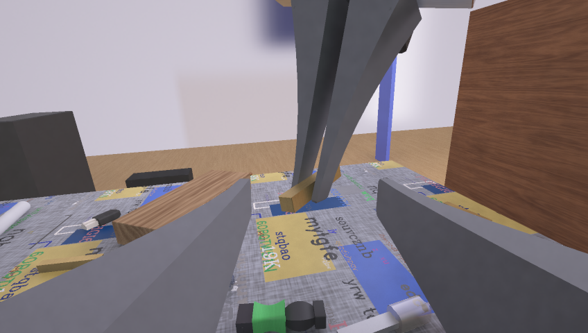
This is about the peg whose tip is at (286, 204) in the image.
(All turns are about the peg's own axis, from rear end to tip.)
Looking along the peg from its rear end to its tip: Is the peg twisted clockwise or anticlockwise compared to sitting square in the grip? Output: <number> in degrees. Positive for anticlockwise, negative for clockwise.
-19
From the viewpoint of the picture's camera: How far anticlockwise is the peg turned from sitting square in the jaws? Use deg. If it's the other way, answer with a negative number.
+19
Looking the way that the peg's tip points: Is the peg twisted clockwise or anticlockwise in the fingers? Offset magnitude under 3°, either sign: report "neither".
clockwise
